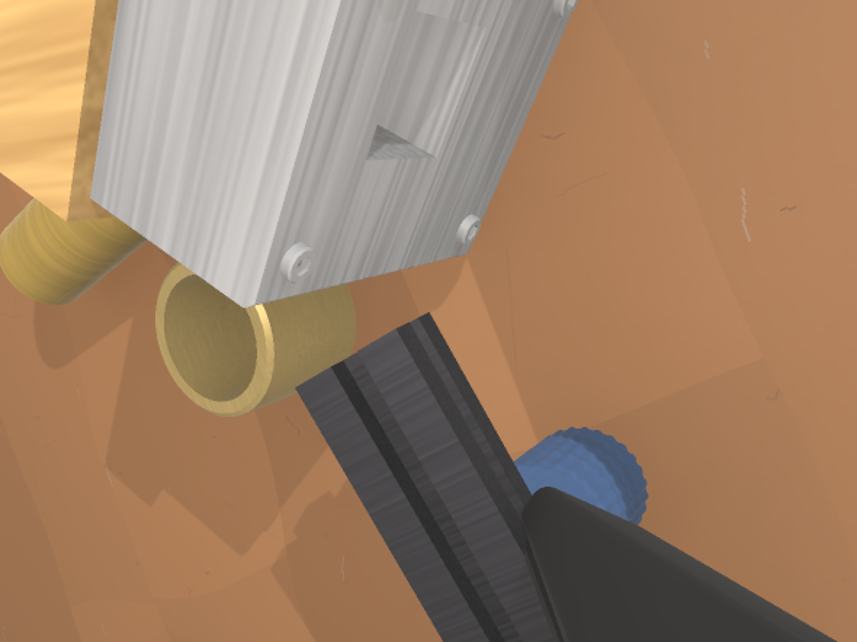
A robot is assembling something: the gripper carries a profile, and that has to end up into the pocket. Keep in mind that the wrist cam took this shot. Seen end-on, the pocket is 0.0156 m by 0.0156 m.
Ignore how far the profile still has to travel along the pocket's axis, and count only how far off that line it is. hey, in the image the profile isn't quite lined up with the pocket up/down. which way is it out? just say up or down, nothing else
down
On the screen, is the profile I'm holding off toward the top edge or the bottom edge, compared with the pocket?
bottom
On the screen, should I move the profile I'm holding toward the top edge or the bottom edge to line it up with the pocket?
top
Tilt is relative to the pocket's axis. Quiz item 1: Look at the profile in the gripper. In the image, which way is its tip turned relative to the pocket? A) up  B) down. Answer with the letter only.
A
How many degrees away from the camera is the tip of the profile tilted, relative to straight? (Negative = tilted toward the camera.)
-19°
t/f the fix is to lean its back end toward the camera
true
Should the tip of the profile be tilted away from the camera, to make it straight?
Yes
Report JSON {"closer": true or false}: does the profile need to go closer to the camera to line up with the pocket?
{"closer": true}
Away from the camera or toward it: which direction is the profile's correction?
Toward the camera.
